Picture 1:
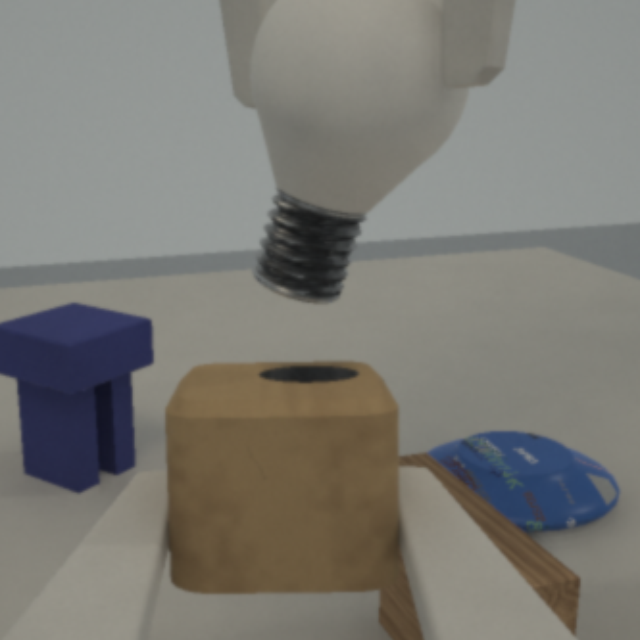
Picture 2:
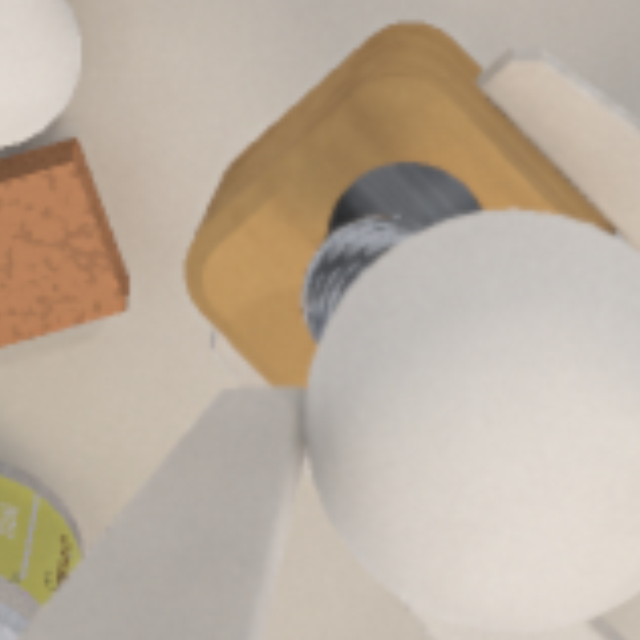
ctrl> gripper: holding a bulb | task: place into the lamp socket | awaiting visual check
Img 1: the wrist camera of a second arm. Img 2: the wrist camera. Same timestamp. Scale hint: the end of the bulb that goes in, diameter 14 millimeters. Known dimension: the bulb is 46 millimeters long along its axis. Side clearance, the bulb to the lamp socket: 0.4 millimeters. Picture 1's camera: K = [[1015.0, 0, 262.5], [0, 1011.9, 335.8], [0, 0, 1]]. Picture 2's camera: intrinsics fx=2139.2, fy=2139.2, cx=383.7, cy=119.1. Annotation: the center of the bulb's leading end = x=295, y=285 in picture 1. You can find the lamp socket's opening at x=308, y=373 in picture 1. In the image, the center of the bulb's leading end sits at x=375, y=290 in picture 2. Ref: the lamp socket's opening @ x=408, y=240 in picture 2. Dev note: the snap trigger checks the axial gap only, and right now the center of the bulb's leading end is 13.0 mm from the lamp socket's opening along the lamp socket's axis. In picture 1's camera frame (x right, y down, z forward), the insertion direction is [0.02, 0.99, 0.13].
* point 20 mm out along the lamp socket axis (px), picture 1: x=307, y=238
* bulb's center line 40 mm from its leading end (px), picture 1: x=378, y=12
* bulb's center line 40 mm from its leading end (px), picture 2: x=559, y=461
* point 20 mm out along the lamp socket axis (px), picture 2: x=397, y=316
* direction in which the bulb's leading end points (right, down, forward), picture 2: [-0.31, -0.22, 0.92]
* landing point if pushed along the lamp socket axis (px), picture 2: x=384, y=242
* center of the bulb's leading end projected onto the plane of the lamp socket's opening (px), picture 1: x=296, y=372

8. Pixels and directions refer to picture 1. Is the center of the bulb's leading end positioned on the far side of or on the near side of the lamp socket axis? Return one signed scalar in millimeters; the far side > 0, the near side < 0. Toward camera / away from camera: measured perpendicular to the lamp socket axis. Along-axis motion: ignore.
1.2

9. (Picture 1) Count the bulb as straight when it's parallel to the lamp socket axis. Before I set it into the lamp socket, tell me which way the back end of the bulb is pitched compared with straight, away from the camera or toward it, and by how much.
Toward the camera by 14°

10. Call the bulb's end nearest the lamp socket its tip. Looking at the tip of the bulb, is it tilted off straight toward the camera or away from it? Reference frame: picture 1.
Away

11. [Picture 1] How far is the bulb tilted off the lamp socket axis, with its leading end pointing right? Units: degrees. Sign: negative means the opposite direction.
-17

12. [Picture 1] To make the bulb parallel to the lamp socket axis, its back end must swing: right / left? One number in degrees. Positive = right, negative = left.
-17

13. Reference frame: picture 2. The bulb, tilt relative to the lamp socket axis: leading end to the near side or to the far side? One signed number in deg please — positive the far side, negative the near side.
5

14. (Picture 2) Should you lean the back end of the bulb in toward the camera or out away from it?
away
